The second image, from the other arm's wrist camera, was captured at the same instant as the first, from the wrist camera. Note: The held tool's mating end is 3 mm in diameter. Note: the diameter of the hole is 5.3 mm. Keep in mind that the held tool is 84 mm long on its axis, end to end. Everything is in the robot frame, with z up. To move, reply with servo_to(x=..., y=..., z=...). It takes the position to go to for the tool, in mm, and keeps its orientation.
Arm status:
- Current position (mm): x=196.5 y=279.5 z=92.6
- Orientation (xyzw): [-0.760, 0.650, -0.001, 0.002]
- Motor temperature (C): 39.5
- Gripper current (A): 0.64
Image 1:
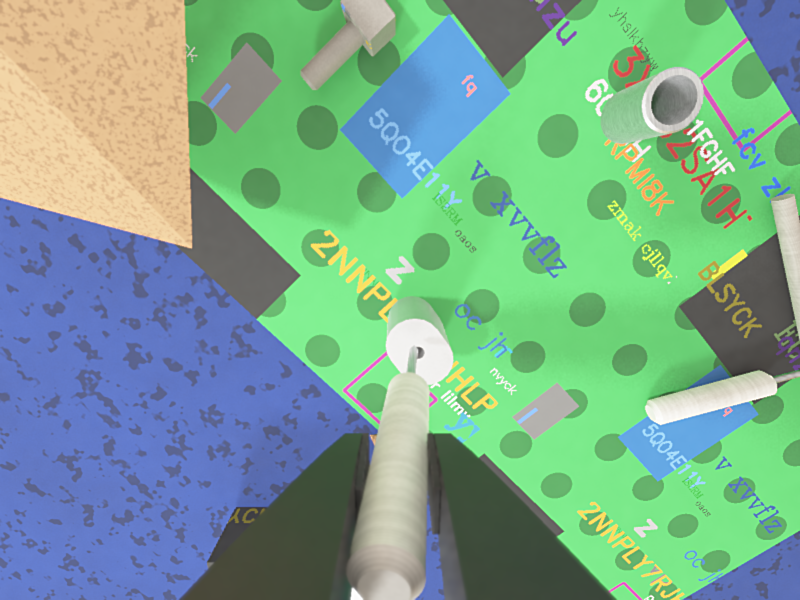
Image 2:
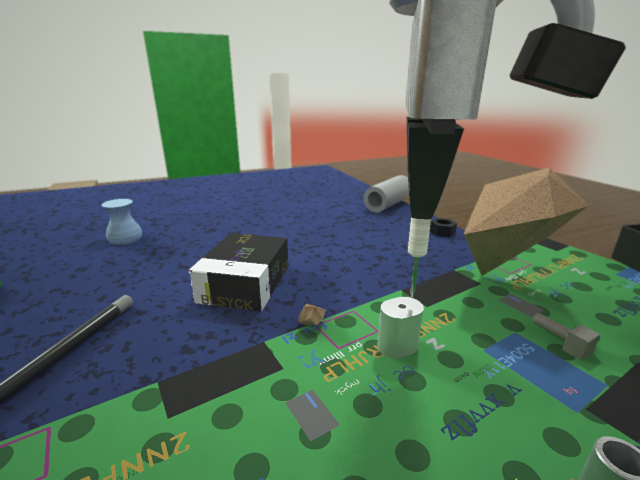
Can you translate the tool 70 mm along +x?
servo_to(x=266.5, y=279.5, z=92.6)
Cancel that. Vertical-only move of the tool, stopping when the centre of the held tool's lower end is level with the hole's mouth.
servo_to(x=196.5, y=279.5, z=86.7)
